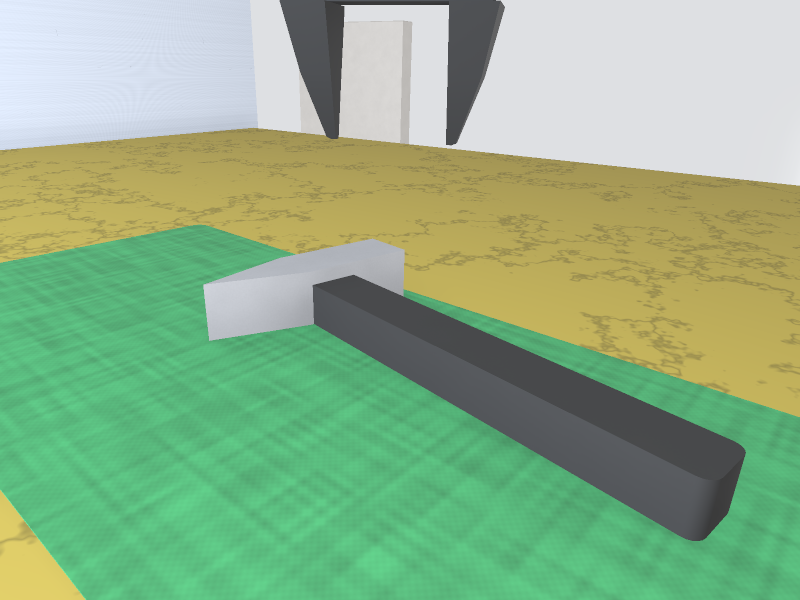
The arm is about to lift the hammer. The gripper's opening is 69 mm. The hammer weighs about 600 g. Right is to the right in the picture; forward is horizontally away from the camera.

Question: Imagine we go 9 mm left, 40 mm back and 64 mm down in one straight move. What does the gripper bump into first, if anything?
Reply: Nothing
